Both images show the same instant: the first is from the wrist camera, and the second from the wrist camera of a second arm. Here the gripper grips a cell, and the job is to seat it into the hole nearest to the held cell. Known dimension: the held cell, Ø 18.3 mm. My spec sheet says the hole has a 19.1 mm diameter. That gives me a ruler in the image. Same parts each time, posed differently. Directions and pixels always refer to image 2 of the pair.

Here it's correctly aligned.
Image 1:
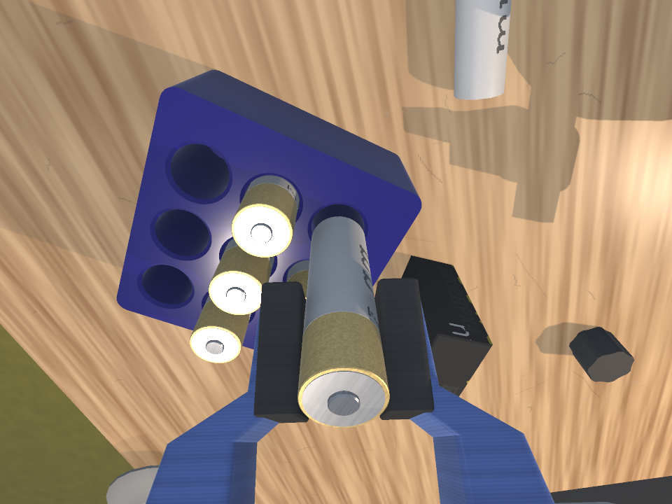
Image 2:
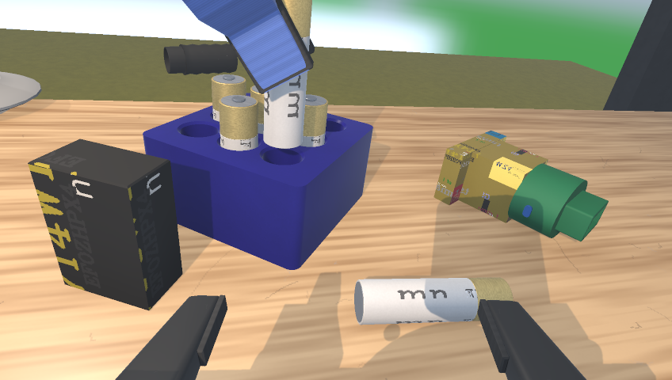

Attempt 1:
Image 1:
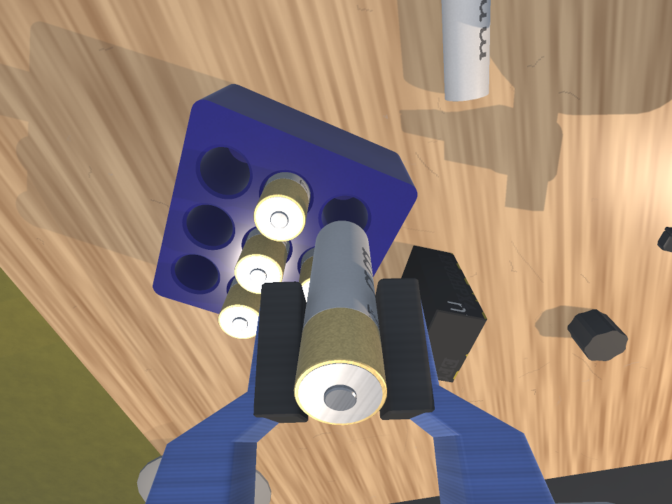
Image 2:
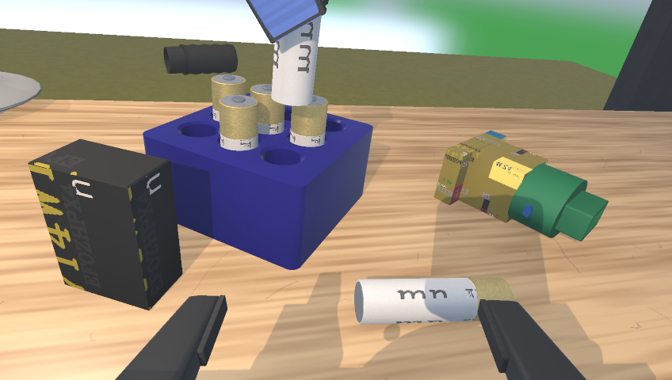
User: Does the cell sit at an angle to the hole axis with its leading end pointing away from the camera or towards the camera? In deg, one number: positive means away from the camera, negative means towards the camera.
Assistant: -1
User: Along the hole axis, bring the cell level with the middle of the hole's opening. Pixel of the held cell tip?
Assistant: (288, 154)
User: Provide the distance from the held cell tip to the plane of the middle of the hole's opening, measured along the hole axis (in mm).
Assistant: 27 mm

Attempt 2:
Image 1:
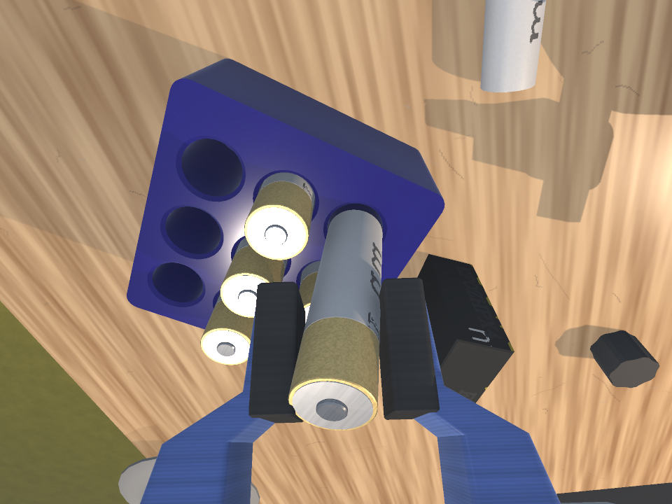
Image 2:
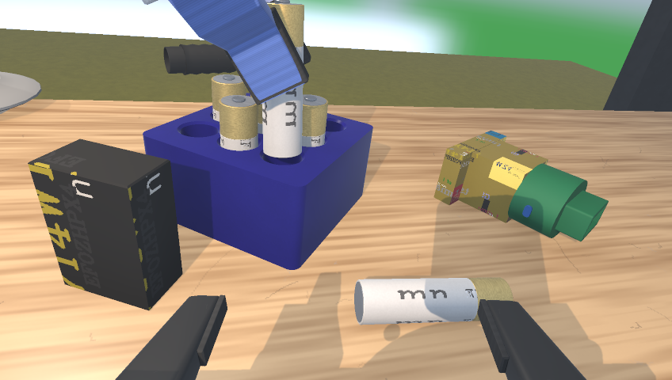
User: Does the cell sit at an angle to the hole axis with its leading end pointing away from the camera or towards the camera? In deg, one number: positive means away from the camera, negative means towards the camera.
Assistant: -6
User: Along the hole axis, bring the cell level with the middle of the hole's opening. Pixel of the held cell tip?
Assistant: (282, 154)
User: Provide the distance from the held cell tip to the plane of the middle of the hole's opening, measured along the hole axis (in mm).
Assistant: 2 mm

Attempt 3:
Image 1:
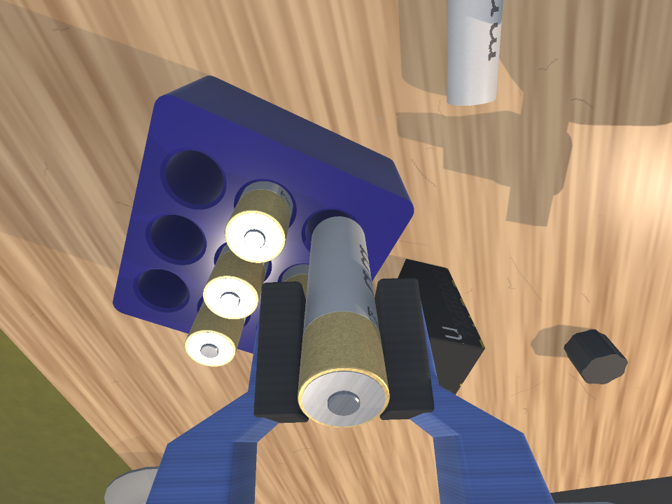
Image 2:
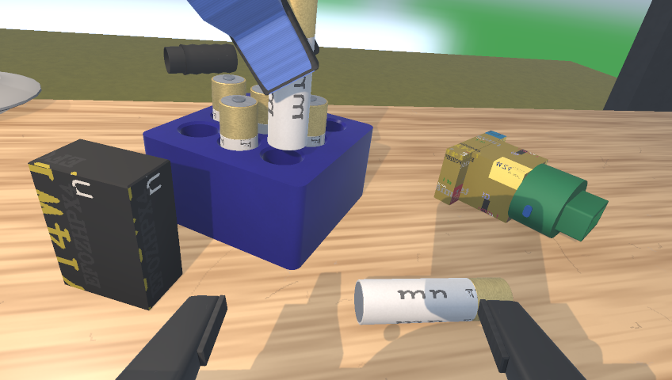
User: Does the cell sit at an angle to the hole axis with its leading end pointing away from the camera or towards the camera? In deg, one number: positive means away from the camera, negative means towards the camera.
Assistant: 0
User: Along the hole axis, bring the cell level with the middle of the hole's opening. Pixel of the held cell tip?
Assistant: (286, 157)
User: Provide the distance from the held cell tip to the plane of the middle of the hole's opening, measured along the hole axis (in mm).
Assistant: 8 mm

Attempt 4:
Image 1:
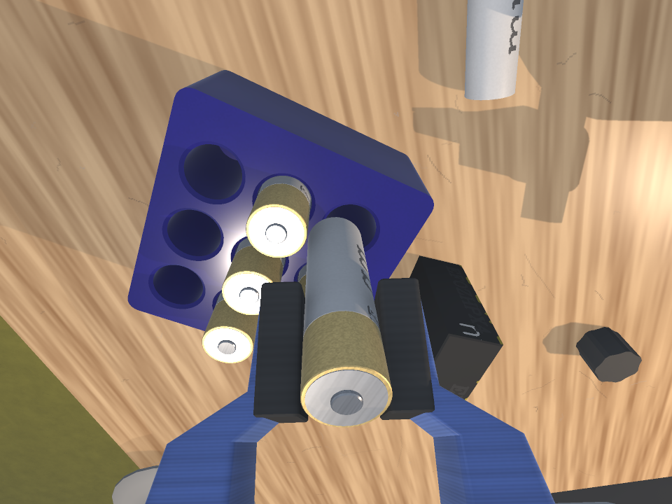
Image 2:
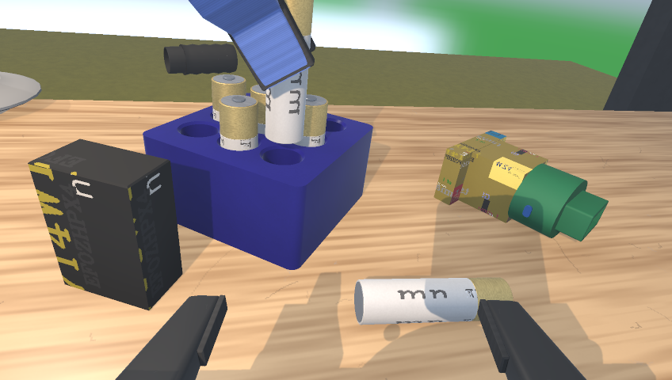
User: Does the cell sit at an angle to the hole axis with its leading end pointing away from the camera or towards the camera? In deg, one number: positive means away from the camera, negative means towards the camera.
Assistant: 2
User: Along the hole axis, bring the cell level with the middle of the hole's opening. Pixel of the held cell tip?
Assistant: (283, 150)
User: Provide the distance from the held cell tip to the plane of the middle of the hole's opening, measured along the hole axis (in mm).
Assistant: 7 mm
